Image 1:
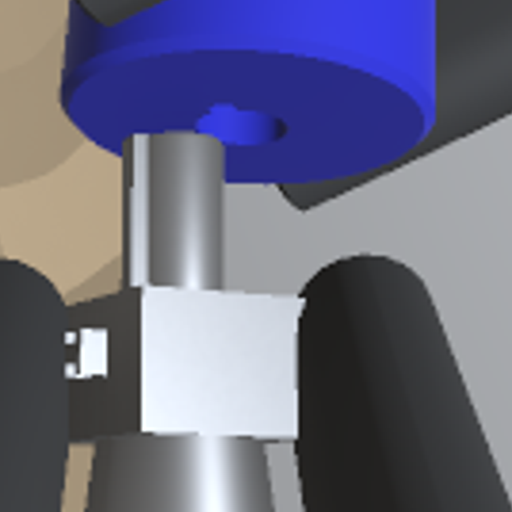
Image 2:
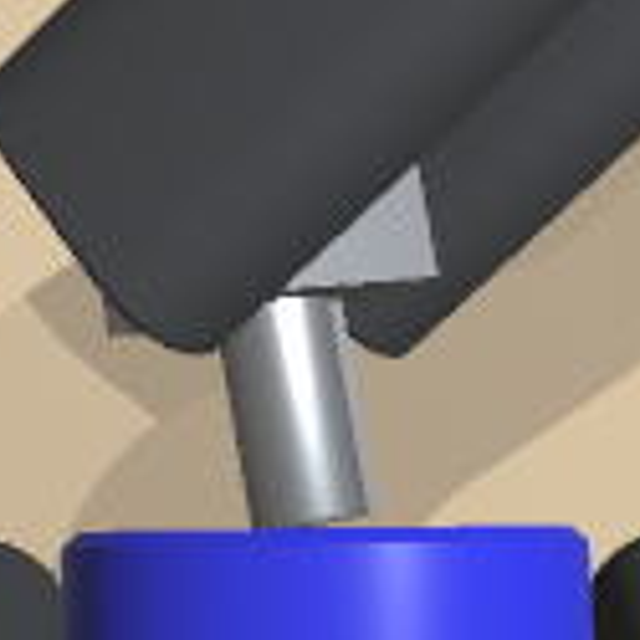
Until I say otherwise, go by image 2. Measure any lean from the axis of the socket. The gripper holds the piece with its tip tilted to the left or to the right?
The tip is tilted to the right.

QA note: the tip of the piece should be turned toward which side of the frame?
Left

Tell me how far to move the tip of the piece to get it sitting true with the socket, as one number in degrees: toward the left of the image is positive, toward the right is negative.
9°

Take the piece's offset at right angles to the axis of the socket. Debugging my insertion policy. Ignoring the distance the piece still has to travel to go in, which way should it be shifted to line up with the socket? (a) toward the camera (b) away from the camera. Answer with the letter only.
a

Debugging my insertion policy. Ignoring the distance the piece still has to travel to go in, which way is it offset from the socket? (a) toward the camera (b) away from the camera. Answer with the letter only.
b

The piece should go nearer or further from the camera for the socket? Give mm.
Nearer, 5 mm.
